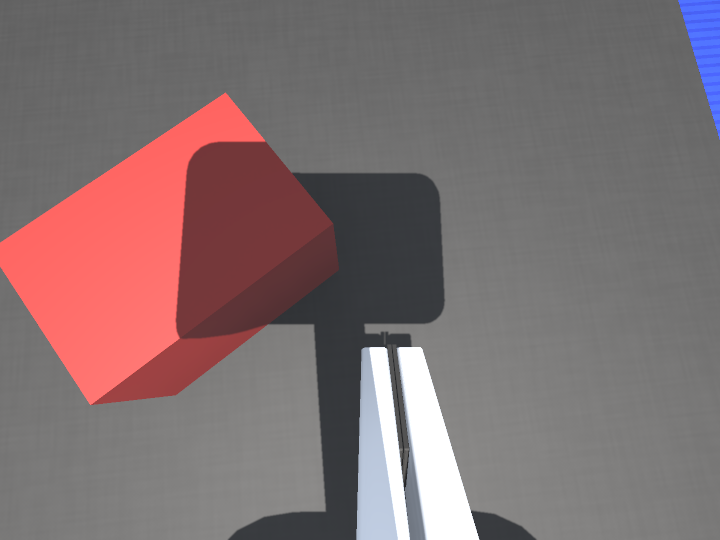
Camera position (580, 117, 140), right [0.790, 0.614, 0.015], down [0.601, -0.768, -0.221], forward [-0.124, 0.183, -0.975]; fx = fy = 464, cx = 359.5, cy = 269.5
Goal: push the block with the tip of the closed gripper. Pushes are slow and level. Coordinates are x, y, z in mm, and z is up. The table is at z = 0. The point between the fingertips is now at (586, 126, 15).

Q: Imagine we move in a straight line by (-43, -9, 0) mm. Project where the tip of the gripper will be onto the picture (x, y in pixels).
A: (244, 289)

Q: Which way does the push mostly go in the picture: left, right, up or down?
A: left

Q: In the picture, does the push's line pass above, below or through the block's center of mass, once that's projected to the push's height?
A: Through it

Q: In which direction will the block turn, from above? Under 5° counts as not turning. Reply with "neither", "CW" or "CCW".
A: neither

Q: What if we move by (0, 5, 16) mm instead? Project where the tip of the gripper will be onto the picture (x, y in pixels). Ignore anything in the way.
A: (409, 342)
